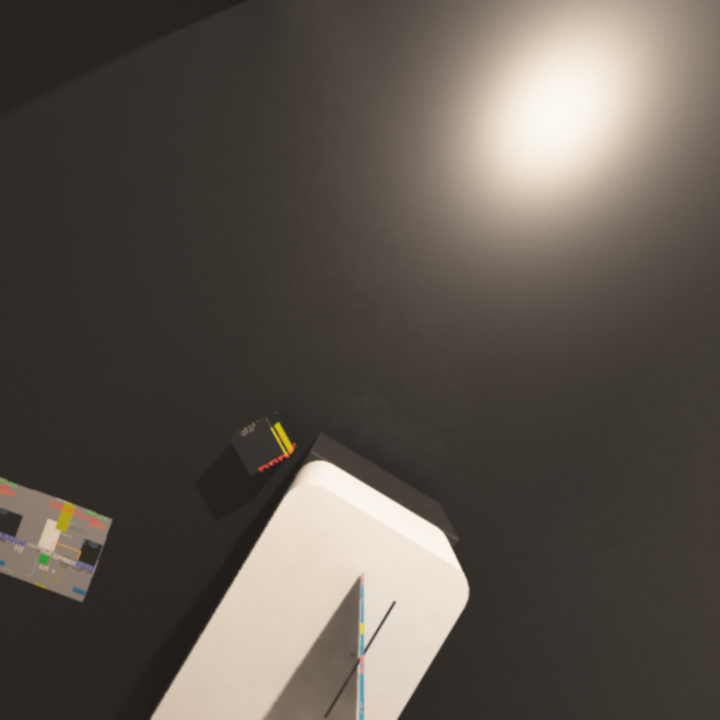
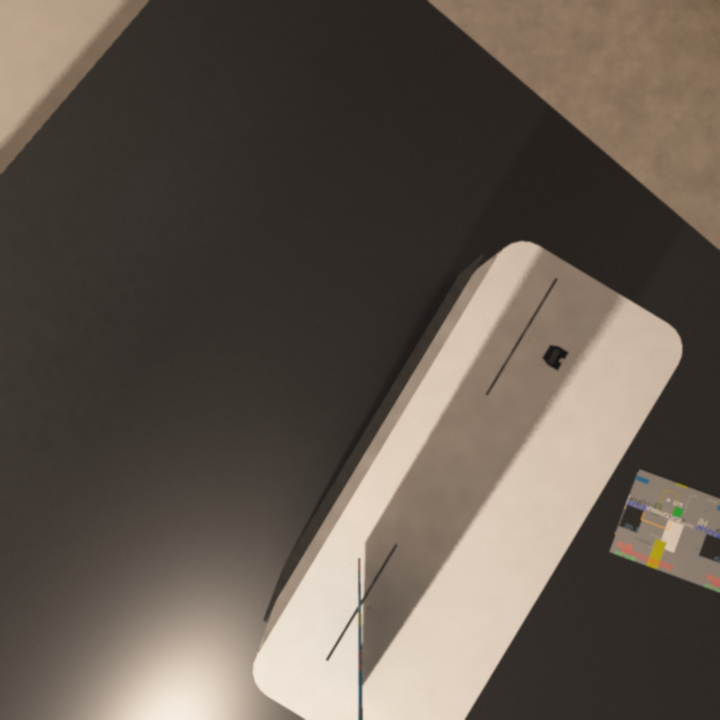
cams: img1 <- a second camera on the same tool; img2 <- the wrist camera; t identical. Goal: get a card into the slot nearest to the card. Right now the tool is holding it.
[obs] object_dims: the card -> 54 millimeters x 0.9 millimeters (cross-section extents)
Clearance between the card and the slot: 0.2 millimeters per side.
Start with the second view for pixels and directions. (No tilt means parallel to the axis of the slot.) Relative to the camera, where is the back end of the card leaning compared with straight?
Away from the camera

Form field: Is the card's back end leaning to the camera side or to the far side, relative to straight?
The back end leans 2.2° to the far side.

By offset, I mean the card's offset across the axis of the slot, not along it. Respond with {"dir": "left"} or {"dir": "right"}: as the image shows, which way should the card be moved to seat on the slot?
{"dir": "right"}

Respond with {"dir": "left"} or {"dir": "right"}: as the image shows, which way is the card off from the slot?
{"dir": "left"}

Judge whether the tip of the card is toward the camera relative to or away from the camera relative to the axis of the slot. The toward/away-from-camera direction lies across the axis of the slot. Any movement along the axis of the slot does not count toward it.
away

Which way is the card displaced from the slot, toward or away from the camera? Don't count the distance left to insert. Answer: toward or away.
away

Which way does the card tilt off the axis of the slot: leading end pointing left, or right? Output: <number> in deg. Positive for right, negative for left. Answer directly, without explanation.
-0.5

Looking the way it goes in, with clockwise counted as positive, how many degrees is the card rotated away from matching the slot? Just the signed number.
-31.1

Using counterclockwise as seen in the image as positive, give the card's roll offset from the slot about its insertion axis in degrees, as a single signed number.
31.1
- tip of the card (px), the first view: (362, 642)
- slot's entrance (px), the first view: (360, 659)
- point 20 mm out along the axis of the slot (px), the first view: (360, 695)
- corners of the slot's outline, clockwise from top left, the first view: (392, 602), (395, 604), (327, 716), (325, 714)
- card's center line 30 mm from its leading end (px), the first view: (362, 693)
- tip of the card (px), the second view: (359, 625)
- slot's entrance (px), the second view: (361, 602)
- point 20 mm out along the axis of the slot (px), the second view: (361, 631)
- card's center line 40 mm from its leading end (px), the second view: (359, 702)
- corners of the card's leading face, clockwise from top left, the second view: (358, 561), (360, 561), (360, 688), (358, 688)
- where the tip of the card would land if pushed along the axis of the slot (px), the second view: (359, 622)
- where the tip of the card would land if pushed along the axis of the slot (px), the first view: (362, 639)

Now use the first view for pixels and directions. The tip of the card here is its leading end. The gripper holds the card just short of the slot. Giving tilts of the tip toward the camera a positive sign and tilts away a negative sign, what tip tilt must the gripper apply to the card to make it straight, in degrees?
+2.2°
